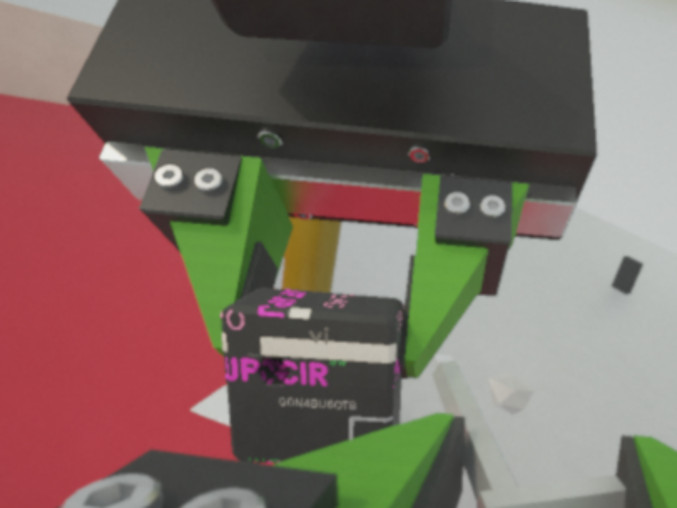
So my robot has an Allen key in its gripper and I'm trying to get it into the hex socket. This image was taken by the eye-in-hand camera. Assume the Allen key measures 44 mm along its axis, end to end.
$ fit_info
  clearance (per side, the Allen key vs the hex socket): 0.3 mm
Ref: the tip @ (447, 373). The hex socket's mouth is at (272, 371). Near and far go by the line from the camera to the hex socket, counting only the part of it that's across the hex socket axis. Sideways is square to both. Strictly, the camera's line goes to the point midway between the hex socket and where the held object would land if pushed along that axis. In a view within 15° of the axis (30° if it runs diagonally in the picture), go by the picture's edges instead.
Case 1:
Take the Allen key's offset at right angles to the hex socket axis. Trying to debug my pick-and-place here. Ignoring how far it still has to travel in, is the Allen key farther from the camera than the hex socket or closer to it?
Closer

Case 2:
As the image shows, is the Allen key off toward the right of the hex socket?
Yes

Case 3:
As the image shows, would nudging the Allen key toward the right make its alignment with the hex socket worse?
Yes

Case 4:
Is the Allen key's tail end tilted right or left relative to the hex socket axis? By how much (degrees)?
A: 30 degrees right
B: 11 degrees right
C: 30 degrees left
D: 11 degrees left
B

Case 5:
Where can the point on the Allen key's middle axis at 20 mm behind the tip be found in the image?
(468, 424)

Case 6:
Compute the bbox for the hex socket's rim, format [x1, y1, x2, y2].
[256, 357, 289, 385]

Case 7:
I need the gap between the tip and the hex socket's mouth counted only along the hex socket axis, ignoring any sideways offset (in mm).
2.8

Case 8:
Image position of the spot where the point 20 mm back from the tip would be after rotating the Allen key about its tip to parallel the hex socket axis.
(442, 423)

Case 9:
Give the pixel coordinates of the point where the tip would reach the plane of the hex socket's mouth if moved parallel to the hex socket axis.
(447, 367)
